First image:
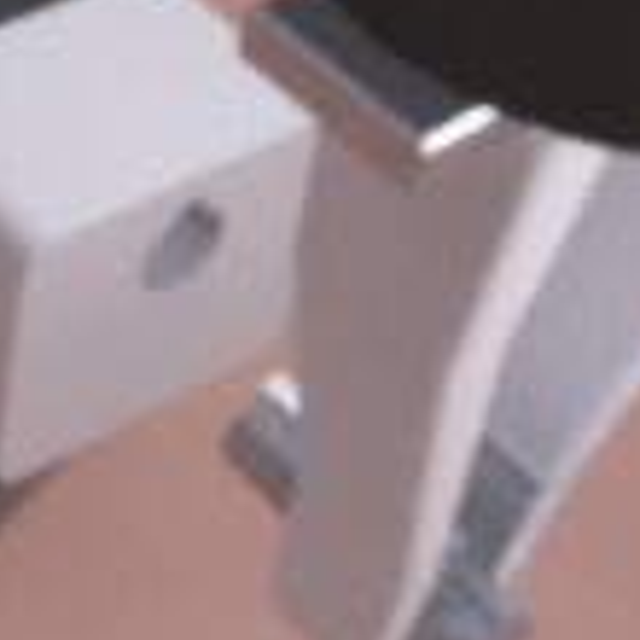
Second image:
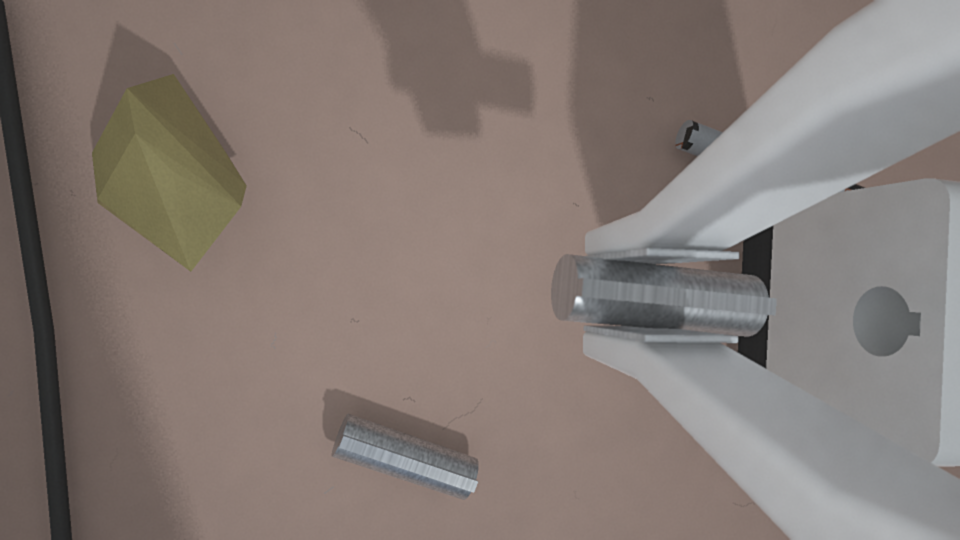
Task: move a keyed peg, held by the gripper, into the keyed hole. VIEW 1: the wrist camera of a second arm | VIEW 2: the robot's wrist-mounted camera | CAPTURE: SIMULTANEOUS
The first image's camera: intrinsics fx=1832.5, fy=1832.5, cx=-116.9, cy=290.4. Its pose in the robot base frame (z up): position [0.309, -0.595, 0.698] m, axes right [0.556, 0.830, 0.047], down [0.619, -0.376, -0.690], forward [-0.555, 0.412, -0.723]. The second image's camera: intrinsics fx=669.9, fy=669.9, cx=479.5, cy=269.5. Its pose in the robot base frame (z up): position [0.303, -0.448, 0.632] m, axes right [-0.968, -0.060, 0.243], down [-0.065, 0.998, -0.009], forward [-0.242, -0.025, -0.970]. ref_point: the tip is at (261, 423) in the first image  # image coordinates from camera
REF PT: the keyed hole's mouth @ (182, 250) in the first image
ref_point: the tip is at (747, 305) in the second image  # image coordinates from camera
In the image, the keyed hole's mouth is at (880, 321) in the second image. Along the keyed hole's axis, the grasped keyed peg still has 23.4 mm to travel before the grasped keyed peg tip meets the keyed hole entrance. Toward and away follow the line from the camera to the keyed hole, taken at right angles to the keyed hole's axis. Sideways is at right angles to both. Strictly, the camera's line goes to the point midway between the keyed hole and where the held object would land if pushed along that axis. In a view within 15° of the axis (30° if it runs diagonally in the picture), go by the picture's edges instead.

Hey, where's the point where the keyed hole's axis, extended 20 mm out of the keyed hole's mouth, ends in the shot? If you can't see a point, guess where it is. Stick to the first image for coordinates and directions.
(273, 336)
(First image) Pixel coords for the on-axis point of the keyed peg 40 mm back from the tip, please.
(456, 619)
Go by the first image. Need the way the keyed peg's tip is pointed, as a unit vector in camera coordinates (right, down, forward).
[-0.53, -0.61, 0.59]
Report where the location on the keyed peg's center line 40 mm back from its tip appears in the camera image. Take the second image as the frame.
(593, 290)
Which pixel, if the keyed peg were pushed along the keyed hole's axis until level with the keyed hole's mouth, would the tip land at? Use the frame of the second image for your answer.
(831, 310)
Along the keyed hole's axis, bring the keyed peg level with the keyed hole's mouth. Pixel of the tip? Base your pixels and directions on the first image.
(158, 322)
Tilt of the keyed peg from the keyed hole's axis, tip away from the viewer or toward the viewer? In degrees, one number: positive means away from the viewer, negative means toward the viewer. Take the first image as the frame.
2.7
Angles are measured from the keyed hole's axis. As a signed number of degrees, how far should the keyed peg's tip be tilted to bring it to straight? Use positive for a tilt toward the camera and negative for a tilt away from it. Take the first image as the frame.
+2.7°
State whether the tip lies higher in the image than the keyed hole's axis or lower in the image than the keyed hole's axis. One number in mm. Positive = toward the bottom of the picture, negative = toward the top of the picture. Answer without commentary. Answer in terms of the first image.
10.2
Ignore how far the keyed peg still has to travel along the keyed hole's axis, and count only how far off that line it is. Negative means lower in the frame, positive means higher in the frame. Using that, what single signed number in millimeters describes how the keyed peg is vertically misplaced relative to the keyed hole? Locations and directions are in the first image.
-10.2 mm
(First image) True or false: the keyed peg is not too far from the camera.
False
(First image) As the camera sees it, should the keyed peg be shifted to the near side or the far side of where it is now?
the near side
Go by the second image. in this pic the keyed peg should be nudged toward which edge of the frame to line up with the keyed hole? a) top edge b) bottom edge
b
